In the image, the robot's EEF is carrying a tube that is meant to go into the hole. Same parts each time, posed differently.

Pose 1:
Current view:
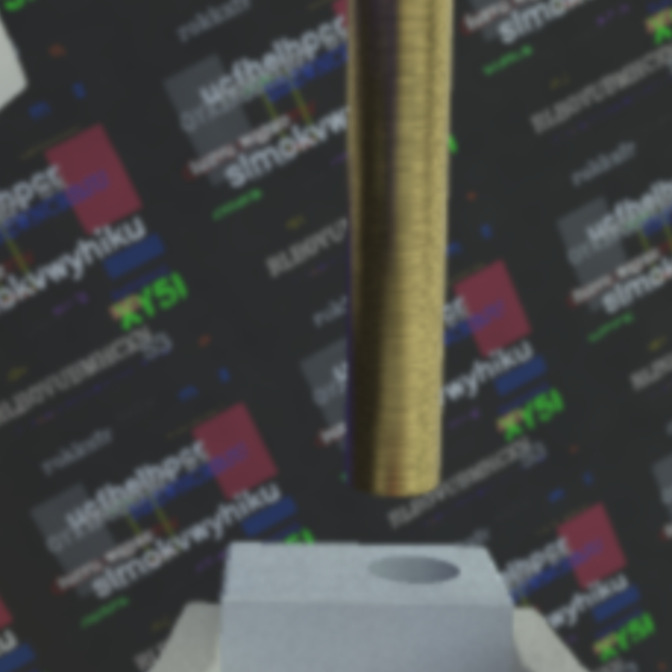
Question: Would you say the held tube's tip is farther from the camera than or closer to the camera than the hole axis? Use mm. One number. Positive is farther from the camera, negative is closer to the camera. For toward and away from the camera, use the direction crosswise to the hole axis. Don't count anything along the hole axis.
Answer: -7.5

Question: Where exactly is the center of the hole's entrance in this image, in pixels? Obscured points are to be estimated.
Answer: (413, 569)

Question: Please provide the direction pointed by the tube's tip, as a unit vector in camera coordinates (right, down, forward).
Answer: [0.01, 0.96, 0.28]

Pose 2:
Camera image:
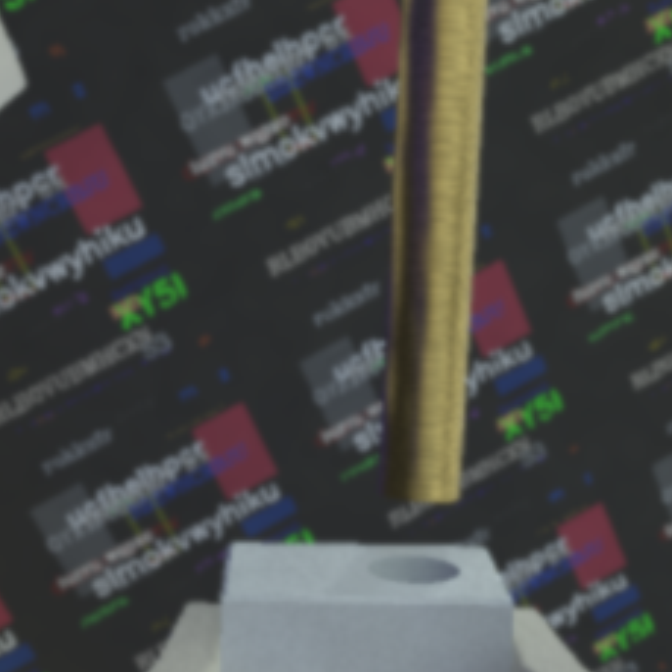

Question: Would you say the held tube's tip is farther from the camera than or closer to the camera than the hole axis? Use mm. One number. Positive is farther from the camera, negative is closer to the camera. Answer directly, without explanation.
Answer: +13.4

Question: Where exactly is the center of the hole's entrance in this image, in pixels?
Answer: (413, 569)

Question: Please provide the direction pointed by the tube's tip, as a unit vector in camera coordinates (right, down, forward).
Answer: [-0.04, 0.99, 0.11]

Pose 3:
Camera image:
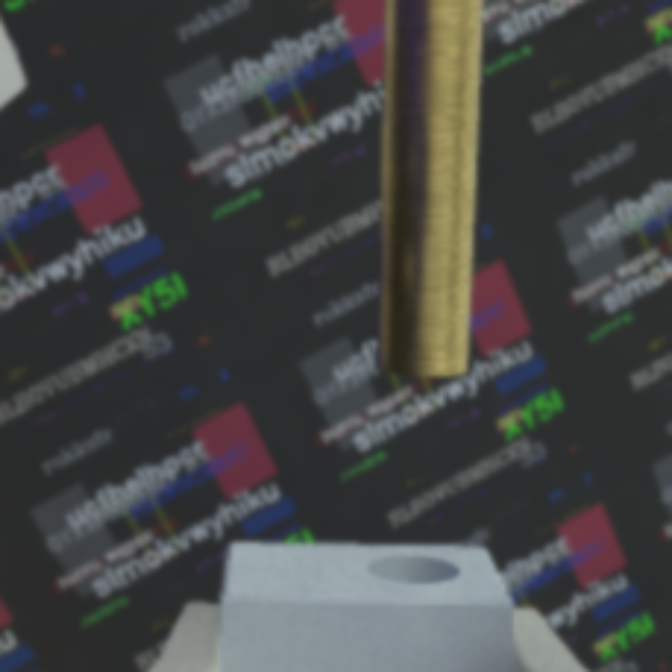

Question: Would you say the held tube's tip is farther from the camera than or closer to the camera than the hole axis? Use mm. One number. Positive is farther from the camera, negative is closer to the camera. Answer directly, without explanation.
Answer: 0.0

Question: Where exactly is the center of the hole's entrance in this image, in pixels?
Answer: (413, 569)

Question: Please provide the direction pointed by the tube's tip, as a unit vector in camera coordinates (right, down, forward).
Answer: [-0.01, 0.98, 0.20]

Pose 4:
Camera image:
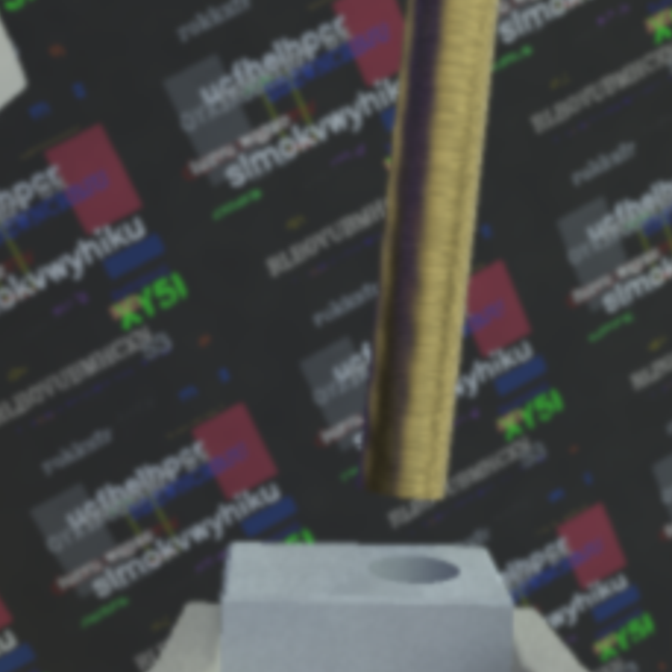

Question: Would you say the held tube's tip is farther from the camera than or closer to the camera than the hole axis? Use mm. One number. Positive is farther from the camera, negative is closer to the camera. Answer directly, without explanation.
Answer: +1.7

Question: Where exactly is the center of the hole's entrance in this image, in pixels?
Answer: (413, 569)

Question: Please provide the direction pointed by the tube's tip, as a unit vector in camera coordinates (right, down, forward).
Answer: [-0.10, 0.99, 0.08]

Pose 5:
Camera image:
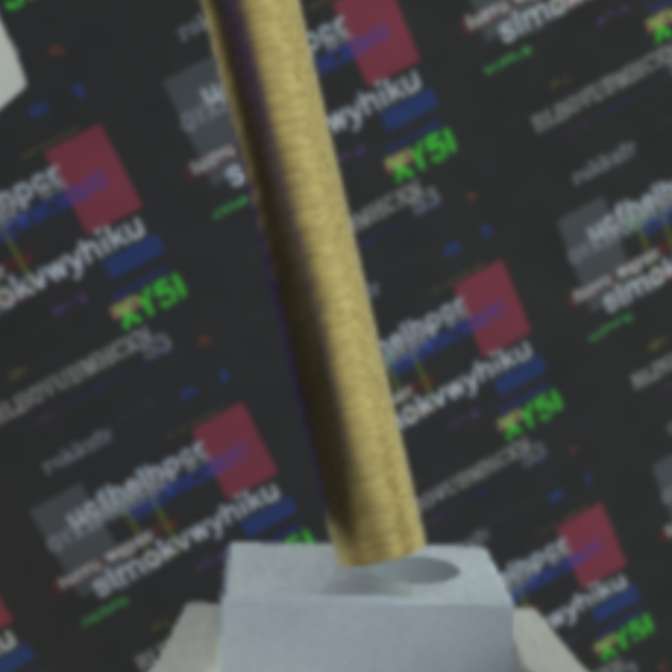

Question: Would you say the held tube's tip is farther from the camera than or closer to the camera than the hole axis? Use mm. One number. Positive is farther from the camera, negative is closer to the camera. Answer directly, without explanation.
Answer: -5.2

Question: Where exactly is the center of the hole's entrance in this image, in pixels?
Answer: (413, 569)

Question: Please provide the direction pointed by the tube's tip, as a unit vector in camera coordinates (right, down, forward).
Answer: [0.24, 0.97, 0.09]

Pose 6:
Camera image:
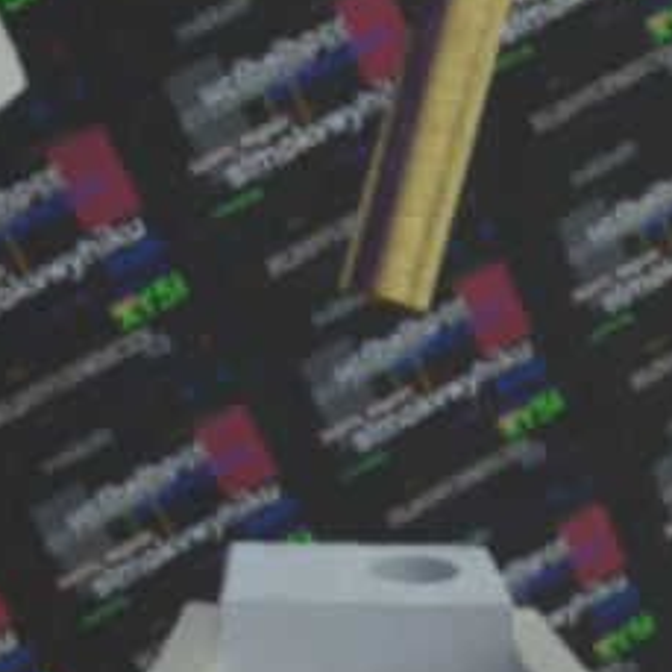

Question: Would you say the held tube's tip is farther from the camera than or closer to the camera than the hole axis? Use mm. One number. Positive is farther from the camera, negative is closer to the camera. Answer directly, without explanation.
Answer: +0.3

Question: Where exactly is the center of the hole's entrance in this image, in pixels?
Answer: (413, 569)

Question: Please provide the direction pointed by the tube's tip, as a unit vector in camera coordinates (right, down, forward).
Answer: [-0.26, 0.97, 0.03]

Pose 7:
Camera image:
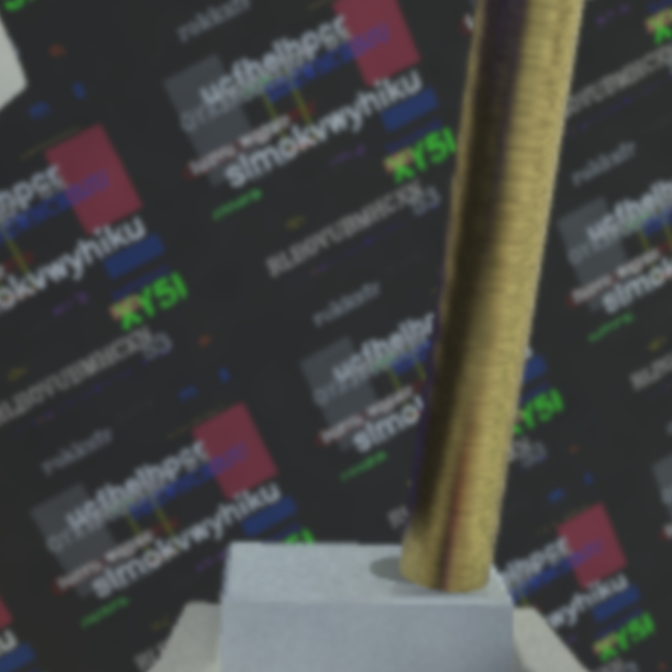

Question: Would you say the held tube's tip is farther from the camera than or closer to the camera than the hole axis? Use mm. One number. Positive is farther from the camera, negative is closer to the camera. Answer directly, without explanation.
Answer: -3.6

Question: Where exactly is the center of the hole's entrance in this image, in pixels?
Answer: (413, 569)

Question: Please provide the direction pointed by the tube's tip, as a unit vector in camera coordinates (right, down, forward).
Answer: [-0.09, 0.94, 0.32]
